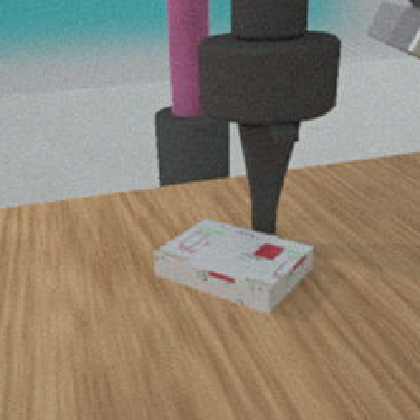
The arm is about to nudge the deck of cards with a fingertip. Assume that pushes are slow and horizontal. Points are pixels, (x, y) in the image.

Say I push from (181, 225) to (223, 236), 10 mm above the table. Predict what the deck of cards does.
It slides, and turns clockwise by about 20° (seen from above).
